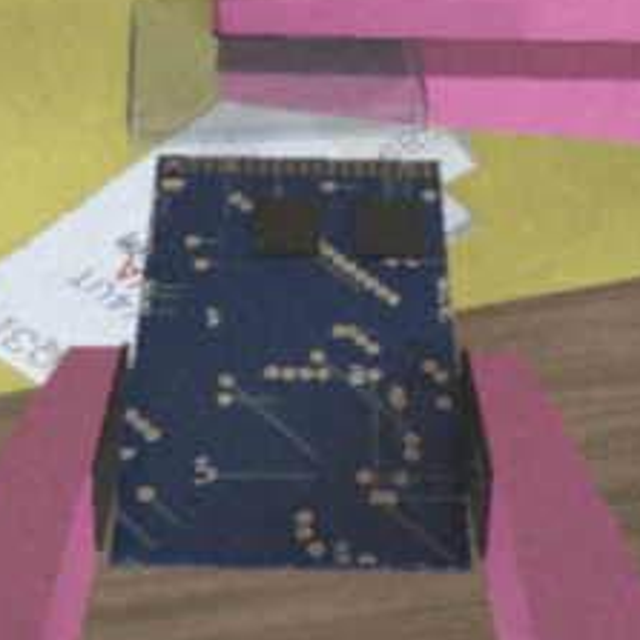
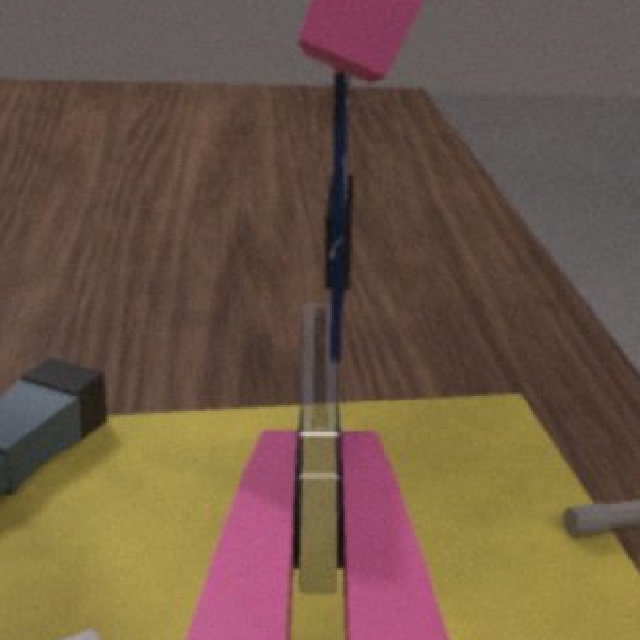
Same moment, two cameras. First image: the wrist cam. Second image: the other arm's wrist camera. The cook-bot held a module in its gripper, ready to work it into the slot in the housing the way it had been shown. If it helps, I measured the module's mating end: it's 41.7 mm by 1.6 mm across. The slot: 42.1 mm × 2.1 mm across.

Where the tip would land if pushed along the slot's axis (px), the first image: [295, 112]
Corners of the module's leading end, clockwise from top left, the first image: [158, 153], [438, 159], [437, 167], [159, 161]

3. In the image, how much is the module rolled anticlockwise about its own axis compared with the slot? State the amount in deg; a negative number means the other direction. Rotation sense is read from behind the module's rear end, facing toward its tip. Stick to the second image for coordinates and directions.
-2
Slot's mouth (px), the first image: [278, 128]
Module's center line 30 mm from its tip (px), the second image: [342, 122]

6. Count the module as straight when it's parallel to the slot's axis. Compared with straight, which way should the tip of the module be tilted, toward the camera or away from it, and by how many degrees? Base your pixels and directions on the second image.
Away from the camera, 4°

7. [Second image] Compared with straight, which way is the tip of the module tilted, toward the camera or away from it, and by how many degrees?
Toward the camera, 4°
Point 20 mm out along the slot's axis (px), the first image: [284, 219]
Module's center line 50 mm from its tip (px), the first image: [293, 433]
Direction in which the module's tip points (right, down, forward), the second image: [-0.02, 0.91, 0.42]

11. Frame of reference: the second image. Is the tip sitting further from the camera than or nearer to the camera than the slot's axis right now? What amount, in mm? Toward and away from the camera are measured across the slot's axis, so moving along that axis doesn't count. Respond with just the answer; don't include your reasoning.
Nearer, 3 mm

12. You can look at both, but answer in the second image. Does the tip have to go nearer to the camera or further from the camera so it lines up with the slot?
Further
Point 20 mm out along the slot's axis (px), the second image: [320, 250]
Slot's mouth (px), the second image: [319, 360]
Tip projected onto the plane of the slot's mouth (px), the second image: [338, 368]
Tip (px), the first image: [298, 160]
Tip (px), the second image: [339, 309]
